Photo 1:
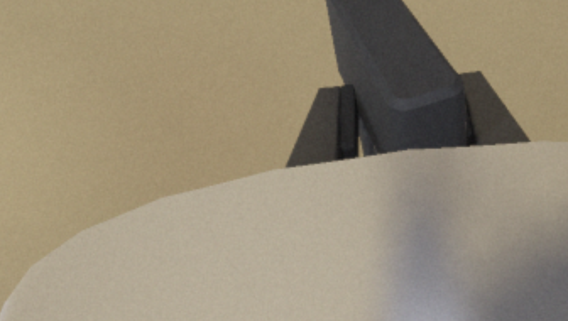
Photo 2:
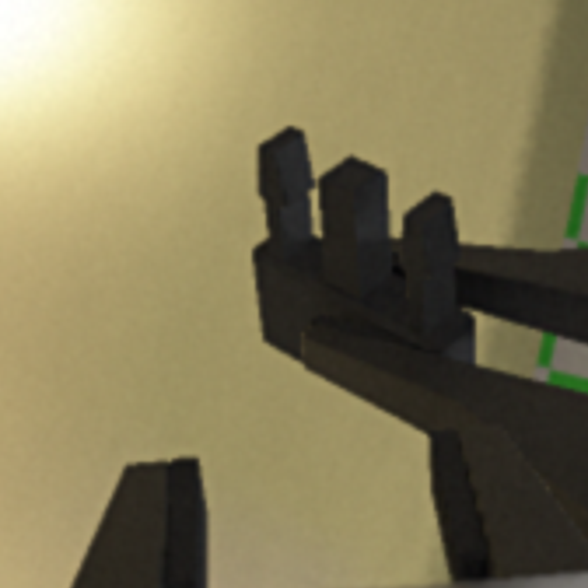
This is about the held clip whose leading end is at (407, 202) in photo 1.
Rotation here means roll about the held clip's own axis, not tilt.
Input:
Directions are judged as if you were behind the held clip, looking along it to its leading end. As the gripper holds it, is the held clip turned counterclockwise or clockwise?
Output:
Counterclockwise
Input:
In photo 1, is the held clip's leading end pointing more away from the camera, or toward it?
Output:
Away
